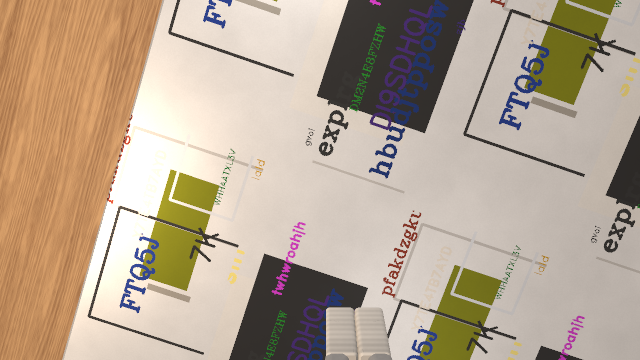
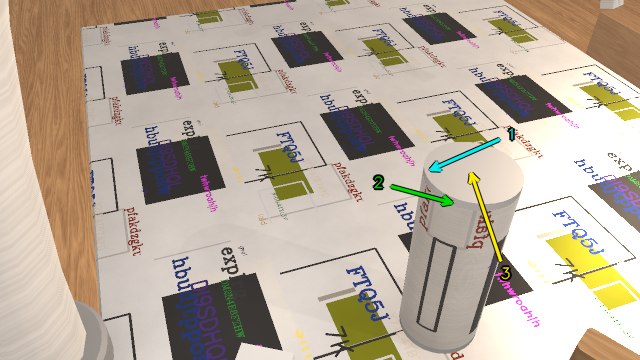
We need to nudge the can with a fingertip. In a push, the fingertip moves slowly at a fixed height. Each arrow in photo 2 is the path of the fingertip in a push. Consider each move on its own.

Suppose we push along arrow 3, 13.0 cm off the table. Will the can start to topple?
Yes.

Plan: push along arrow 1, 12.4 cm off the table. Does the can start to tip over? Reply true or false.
true
